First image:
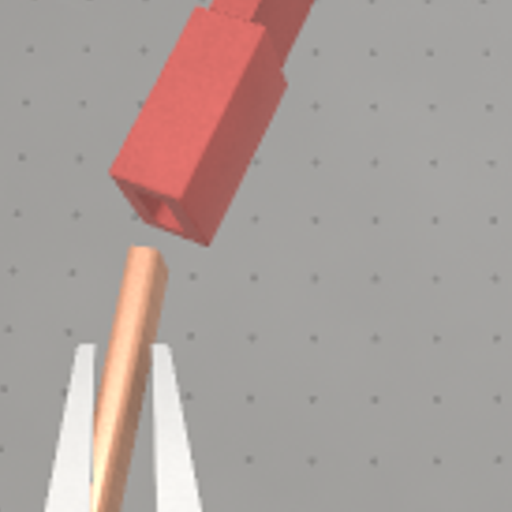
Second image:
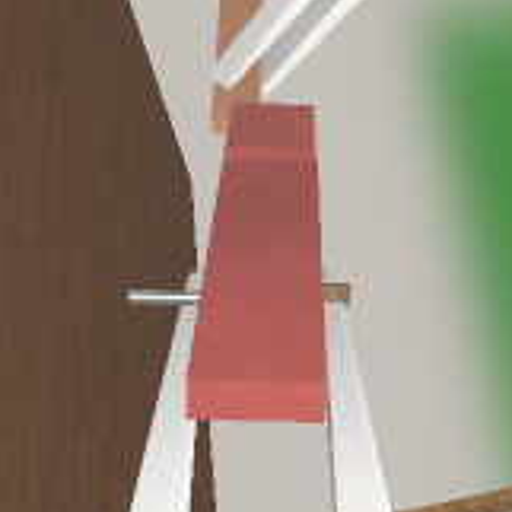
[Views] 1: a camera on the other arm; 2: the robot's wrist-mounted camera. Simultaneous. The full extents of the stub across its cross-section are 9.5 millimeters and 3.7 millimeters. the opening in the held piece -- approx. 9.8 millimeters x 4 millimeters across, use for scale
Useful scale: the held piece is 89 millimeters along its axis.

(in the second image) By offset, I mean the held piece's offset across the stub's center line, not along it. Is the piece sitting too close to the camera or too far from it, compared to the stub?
Too close

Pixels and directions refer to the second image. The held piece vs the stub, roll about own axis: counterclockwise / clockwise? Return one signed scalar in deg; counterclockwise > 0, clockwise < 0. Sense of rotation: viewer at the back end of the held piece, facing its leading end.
-7

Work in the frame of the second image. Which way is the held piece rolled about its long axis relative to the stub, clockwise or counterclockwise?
Clockwise

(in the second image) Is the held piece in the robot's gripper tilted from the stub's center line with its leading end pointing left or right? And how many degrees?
2° right

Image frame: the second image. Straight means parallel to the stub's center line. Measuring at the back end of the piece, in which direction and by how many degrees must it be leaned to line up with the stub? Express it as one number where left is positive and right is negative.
-2°

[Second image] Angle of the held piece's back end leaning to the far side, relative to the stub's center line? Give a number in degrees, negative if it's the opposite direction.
-15

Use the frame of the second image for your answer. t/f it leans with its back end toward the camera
true

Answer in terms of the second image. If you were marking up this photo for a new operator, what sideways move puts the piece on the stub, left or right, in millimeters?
Left, 6.7 mm
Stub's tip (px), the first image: (149, 259)
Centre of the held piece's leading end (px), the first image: (159, 211)
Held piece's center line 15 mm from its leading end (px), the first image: (216, 100)
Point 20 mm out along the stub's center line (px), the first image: (180, 106)
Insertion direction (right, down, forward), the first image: [-0.20, 0.87, -0.45]
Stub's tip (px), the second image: (236, 125)
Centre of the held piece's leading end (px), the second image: (273, 127)
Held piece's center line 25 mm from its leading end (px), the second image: (269, 180)
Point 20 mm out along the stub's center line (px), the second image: (234, 193)
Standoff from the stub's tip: 3.7 mm
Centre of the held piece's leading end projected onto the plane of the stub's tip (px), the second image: (272, 115)
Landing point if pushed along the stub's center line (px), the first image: (153, 242)
